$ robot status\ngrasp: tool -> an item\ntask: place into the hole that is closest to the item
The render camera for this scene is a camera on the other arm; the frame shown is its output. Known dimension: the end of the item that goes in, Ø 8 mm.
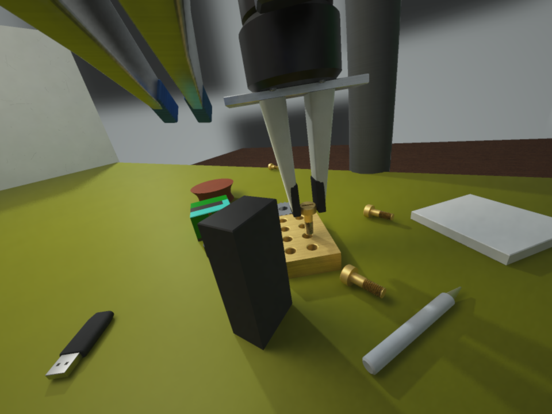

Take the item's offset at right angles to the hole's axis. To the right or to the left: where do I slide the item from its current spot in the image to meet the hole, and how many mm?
To the left, 2.0 mm
